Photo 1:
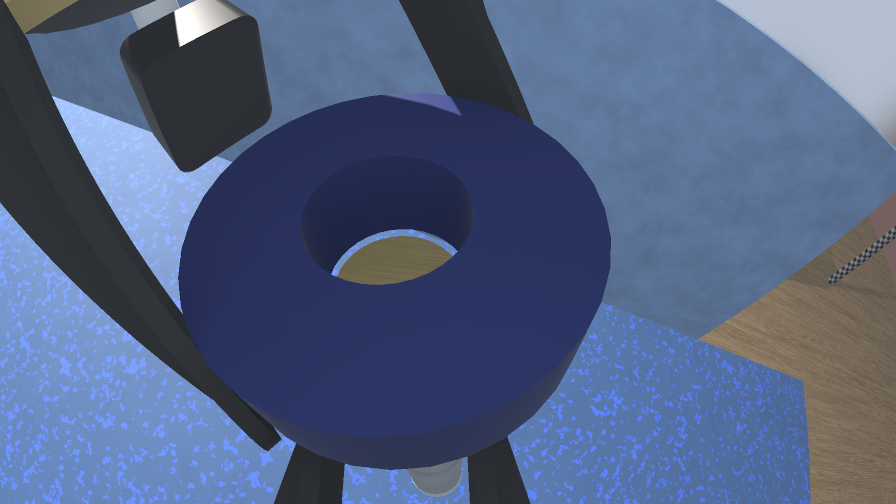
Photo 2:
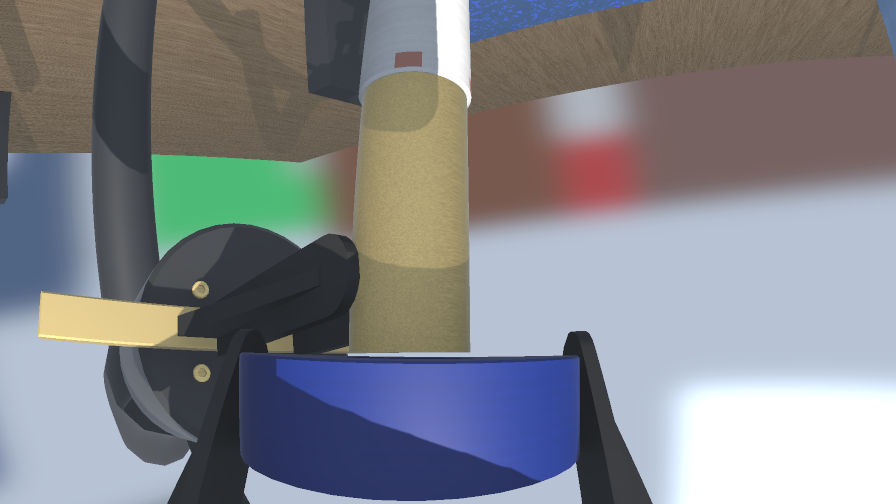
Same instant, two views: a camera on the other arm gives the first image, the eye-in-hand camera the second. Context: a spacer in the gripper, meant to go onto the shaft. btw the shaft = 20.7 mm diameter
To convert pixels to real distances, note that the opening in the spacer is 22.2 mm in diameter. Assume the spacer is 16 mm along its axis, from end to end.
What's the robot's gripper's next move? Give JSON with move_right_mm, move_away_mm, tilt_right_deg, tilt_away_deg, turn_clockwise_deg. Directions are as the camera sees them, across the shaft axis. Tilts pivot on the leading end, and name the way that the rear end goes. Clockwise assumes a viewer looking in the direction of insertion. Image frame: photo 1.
{"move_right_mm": -0.1, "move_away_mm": 0.2, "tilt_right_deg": 0, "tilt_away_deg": 0, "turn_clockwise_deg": 0}

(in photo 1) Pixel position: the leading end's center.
(398, 283)

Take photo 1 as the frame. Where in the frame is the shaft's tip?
(398, 286)

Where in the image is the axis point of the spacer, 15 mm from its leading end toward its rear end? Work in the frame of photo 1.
(386, 216)

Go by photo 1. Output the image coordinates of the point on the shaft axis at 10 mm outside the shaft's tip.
(390, 245)

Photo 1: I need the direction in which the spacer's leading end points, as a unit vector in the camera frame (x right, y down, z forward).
[0.00, 0.61, 0.79]

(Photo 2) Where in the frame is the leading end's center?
(409, 358)

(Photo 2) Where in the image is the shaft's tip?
(409, 352)

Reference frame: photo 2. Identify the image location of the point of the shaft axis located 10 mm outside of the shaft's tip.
(409, 410)

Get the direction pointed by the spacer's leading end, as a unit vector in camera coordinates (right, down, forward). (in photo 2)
[-0.01, -0.98, 0.21]

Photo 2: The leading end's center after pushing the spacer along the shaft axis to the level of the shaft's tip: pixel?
(409, 352)

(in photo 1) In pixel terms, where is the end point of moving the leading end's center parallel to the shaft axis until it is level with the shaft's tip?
(398, 287)
